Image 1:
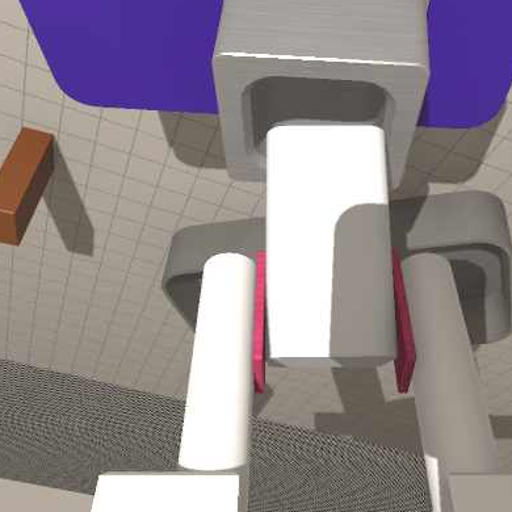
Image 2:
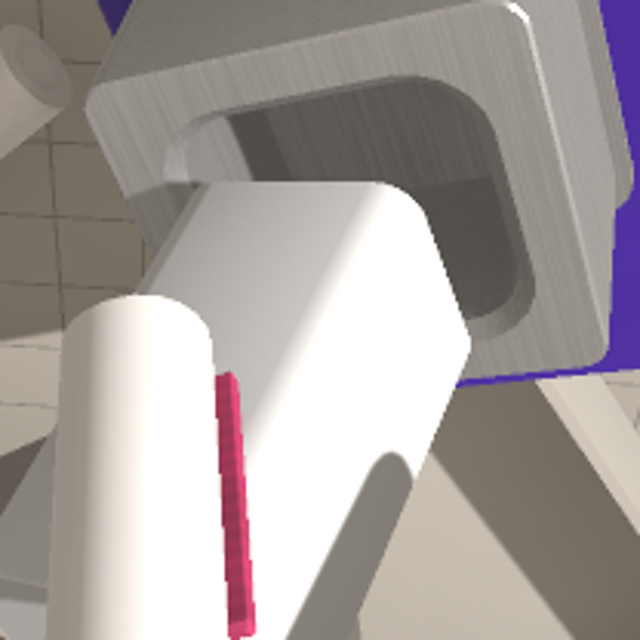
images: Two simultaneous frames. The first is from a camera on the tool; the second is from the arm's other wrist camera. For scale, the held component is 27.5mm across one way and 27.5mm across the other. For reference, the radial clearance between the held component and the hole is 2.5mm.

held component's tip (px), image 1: [323, 150]
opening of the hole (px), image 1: [316, 131]
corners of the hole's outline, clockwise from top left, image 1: [247, 80], [391, 89], [373, 174], [254, 166]
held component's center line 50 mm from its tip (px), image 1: [328, 355]
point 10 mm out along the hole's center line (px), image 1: [313, 163]
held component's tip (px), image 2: [331, 273]
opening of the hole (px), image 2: [348, 232]
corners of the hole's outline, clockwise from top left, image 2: [162, 138], [459, 79], [529, 323], [259, 355]
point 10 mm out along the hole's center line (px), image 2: [333, 291]
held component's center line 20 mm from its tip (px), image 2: [261, 412]
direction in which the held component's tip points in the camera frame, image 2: [0.43, -0.75, 0.50]
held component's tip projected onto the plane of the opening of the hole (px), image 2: [337, 249]
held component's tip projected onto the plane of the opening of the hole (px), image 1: [324, 137]
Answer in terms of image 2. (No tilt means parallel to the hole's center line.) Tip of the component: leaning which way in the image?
Right
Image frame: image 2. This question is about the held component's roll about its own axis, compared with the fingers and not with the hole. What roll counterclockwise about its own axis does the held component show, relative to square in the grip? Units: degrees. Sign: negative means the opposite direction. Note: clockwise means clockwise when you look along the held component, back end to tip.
0
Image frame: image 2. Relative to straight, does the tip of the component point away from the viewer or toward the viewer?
toward
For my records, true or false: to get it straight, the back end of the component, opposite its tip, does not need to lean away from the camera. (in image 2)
True
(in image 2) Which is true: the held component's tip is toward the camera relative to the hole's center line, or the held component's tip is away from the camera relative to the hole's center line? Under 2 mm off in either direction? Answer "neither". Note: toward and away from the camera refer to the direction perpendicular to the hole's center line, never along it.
away
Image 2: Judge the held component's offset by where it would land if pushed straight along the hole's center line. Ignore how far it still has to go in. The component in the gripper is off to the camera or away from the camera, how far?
Away from the camera, 3 mm.
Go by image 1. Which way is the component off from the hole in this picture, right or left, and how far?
Right, 2 mm
